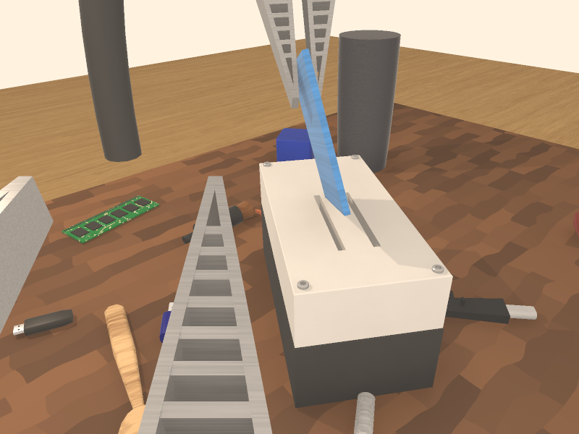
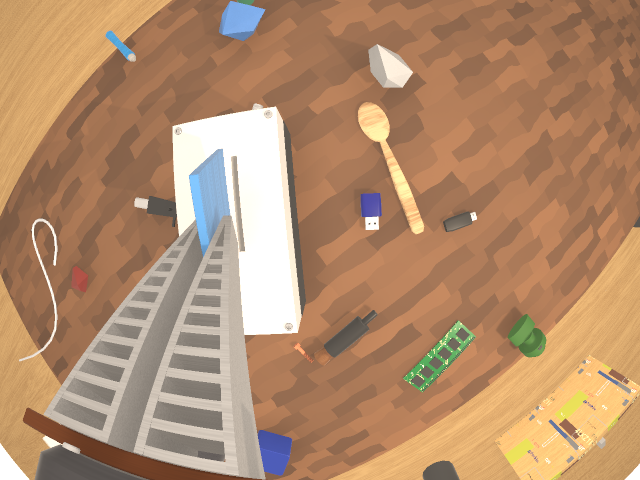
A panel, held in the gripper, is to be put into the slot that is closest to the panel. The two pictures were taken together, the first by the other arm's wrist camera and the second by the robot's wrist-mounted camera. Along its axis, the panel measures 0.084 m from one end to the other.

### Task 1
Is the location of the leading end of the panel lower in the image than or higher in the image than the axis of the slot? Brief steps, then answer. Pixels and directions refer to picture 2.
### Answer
Leading end at (225, 198), slot at (237, 203)
Gap along the axis ≈ 11.5 mm
Pushed straight in, it lands at (231, 199)
Its miss has a component of 3.3 px toward the top of the picture
Scale that way ≈ 1.47 px/mm
Offset = 3.3 / 1.47 = 2.2 mm
Final answer: higher

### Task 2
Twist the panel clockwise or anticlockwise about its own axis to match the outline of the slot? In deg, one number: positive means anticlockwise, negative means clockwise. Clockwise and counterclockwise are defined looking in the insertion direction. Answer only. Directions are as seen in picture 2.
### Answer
2

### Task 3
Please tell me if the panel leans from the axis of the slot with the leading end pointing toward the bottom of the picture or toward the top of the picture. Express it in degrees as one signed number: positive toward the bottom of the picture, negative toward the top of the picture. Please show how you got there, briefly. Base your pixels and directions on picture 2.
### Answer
Leading end at (225, 198)
50 mm back along its center line: (216, 226)
If it were straight, that would be at (192, 195)
The difference has a component of 29.2 px toward the bottom of the picture
At about 2.06 px/mm, that's 29.2 / 2.06 = 14.2 mm
Its back end leans asin(14.2 / 50) = 16° that way, so its leading end points toward the top of the picture
Final answer: -16

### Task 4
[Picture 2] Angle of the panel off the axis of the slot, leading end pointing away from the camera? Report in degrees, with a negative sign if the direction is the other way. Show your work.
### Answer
Leading end at (225, 198)
50 mm back along its center line: (216, 226)
If it were straight, that would be at (192, 195)
The difference has a component of 24.2 px nearer to the camera
At about 1.85 px/mm, that's 24.2 / 1.85 = 13.1 mm
Its back end leans asin(13.1 / 50) = 15° that way, so its leading end points further from the camera
Final answer: 15

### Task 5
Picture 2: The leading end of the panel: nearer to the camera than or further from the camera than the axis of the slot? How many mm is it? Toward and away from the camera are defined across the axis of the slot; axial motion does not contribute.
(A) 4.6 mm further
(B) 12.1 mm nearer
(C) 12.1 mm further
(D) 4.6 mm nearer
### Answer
A

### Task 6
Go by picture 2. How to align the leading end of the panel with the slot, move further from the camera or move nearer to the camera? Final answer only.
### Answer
nearer

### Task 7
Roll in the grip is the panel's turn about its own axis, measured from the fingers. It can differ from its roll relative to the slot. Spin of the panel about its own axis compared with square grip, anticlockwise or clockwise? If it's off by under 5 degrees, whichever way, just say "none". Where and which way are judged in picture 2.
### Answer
none

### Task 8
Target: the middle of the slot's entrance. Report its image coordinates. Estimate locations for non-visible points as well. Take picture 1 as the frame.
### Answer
(327, 220)

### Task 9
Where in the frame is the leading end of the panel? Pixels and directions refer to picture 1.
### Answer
(336, 204)

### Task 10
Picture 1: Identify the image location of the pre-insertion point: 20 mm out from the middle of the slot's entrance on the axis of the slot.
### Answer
(328, 190)

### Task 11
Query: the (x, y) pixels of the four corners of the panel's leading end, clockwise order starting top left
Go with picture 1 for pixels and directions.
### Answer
(325, 197), (330, 196), (350, 214), (344, 216)

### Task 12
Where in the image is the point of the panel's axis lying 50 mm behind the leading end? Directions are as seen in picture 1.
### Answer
(314, 120)

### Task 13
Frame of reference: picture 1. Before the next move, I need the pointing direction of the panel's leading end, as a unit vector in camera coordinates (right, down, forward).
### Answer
[0.27, 0.94, 0.20]

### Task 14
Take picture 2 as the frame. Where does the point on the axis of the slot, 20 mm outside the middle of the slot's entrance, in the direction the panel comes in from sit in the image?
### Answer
(227, 202)

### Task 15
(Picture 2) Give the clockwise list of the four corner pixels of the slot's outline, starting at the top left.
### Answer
(230, 156), (236, 155), (245, 251), (239, 251)

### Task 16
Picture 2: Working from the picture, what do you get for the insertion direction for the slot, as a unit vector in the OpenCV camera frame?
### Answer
[0.02, -0.10, 1.00]

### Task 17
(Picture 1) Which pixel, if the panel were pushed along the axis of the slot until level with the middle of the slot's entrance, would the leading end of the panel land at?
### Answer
(335, 221)

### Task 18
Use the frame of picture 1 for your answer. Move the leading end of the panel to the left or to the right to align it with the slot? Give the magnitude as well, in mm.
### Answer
left, 4.7 mm

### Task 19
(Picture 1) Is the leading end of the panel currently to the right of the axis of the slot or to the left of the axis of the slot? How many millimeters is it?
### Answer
right, 4.7 mm
